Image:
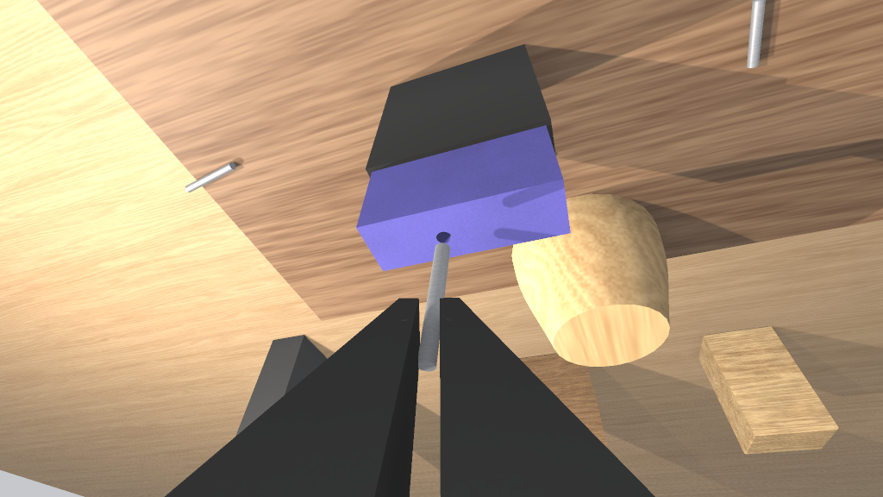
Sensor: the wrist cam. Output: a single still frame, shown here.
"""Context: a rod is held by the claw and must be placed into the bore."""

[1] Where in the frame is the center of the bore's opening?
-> (444, 237)
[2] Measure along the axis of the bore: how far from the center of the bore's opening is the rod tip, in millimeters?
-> 10.5 mm
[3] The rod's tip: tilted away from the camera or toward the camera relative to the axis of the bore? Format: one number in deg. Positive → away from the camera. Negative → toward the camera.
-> 0
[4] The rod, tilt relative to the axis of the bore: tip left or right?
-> right
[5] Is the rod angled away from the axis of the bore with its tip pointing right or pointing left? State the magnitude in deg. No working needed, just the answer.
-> 4° right
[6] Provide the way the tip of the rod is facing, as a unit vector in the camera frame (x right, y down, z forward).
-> [0.10, -0.69, 0.72]
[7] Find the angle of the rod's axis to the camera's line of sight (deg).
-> 44
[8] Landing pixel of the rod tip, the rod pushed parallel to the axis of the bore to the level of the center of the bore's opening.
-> (443, 225)
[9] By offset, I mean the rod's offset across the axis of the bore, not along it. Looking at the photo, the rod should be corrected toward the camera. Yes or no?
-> No
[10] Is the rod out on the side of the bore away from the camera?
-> No
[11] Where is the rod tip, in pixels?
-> (442, 248)
